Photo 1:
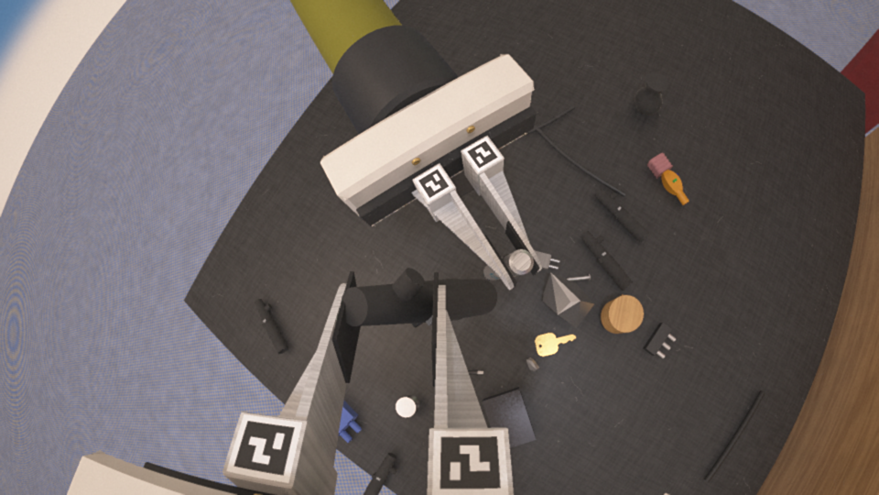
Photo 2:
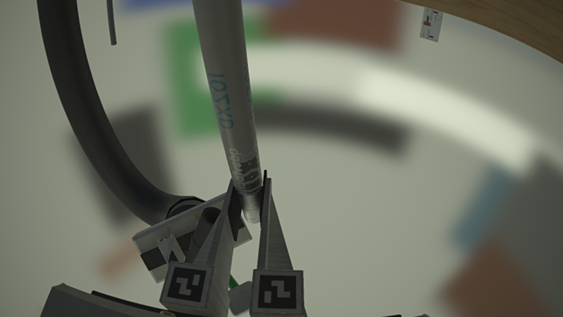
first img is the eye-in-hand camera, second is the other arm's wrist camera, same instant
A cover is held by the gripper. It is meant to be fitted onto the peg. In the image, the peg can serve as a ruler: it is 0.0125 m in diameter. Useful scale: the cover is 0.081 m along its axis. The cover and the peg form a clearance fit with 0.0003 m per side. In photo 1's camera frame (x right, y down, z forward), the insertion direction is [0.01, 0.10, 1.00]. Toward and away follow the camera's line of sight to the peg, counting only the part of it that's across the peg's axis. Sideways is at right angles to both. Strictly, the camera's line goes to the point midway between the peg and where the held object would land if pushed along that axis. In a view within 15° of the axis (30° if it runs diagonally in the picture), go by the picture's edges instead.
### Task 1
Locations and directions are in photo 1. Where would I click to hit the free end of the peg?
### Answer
(522, 261)
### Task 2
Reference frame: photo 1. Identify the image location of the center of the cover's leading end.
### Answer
(481, 296)
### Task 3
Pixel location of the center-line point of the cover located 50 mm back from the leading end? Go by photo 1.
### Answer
(416, 302)
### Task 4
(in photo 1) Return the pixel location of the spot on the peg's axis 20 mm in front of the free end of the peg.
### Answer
(530, 258)
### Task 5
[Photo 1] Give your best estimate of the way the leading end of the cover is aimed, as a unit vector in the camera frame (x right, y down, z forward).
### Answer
[0.55, 0.06, 0.83]
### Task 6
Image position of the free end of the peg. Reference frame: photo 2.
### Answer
(255, 215)
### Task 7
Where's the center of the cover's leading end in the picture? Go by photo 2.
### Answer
(214, 216)
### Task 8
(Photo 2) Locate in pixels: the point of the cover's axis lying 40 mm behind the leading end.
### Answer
(199, 250)
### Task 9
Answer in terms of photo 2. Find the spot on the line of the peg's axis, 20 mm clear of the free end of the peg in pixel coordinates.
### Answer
(258, 231)
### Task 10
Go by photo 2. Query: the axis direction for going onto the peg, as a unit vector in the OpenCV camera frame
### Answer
[-0.03, -0.68, -0.74]
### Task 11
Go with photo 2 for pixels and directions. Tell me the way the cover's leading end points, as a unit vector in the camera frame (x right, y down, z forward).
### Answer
[0.46, -0.77, -0.45]
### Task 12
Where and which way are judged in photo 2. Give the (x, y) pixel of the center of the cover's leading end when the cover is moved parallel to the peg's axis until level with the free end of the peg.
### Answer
(211, 209)
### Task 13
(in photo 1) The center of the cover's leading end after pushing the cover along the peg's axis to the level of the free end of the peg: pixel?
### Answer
(479, 296)
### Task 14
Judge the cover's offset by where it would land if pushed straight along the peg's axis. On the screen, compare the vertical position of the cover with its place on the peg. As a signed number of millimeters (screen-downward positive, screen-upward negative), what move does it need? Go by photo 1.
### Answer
-17 mm
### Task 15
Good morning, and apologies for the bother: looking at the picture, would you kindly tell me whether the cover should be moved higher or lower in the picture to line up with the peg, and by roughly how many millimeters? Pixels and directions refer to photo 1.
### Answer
Higher, by 17 mm
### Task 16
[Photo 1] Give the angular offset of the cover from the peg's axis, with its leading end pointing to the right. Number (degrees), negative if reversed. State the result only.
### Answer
33
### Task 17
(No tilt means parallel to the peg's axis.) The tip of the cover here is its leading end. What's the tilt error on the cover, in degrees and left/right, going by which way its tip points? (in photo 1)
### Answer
33° right
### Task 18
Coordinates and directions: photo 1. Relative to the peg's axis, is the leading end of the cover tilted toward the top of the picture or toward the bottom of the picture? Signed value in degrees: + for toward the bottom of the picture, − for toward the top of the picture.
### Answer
-1
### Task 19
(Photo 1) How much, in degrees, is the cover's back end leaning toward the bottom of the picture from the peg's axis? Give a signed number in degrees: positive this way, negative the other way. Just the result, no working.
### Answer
1
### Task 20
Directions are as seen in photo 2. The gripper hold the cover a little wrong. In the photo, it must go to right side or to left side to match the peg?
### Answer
Right side
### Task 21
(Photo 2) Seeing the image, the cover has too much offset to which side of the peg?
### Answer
The left
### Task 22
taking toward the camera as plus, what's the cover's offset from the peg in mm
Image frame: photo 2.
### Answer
-14 mm
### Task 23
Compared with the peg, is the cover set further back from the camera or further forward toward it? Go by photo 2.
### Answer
Further back
